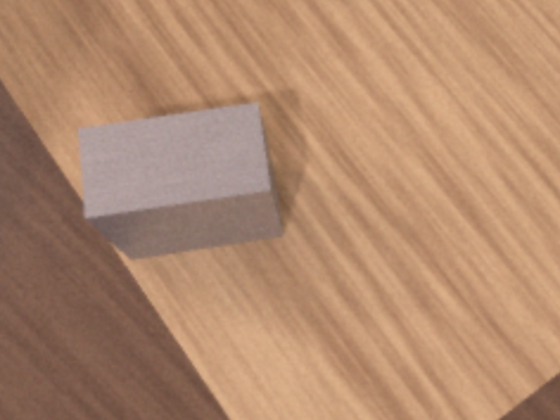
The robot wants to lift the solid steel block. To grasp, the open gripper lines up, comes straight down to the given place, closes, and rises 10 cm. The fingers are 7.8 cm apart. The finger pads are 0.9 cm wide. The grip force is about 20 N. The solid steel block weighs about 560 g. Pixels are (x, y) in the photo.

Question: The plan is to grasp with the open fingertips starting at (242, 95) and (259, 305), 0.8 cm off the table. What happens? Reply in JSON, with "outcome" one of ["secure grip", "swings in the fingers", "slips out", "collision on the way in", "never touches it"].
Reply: {"outcome": "secure grip"}
